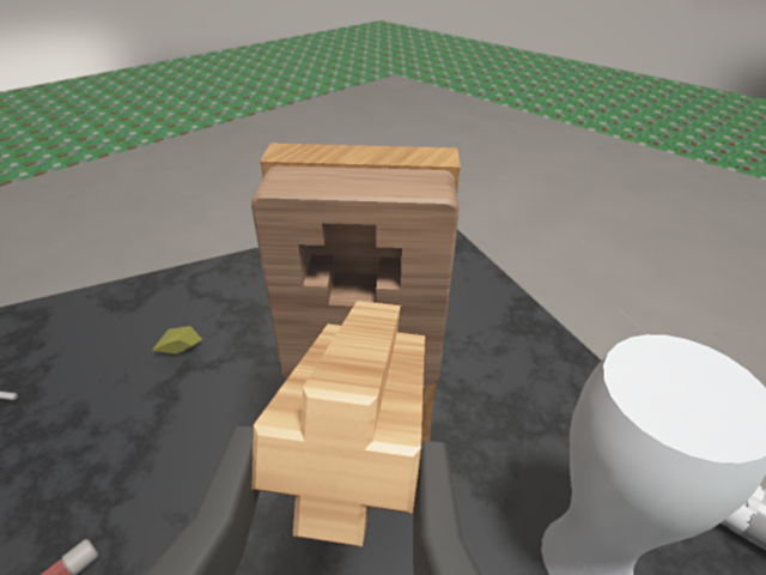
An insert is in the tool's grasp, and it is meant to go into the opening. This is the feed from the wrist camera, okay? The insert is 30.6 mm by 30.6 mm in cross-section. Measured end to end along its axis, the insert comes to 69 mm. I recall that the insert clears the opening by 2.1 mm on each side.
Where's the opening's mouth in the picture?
(350, 267)
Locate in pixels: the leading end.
(374, 349)
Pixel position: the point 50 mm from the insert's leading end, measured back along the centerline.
(349, 423)
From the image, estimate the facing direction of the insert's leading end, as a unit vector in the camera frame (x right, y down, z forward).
[0.09, -0.20, 0.97]
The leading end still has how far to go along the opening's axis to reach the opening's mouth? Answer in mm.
26.1 mm
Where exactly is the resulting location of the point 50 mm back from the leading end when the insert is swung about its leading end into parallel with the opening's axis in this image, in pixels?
(361, 499)
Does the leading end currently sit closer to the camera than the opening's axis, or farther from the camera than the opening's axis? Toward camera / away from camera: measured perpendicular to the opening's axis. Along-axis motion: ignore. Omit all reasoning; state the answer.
Farther
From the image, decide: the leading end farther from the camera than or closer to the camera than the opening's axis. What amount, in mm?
Farther, 11.4 mm
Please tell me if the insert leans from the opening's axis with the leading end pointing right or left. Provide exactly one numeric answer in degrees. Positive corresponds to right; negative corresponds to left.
6.0
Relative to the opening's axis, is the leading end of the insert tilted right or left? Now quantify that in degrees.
Right, 6.0 deg
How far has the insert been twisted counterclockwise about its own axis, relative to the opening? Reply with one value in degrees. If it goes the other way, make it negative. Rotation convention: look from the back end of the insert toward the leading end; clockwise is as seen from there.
-3.2
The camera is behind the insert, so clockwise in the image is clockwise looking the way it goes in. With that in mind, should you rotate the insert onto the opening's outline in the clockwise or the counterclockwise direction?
Rotate it in the counterclockwise direction.
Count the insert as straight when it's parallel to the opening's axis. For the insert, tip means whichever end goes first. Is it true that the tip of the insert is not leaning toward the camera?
Yes
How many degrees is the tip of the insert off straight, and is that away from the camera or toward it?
26.1°, away from the camera
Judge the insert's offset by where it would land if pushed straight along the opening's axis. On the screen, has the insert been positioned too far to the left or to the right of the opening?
It has been positioned too far to the right.
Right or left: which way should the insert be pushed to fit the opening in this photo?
It should be pushed to the left.
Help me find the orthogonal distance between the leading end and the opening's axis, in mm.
15.9 mm
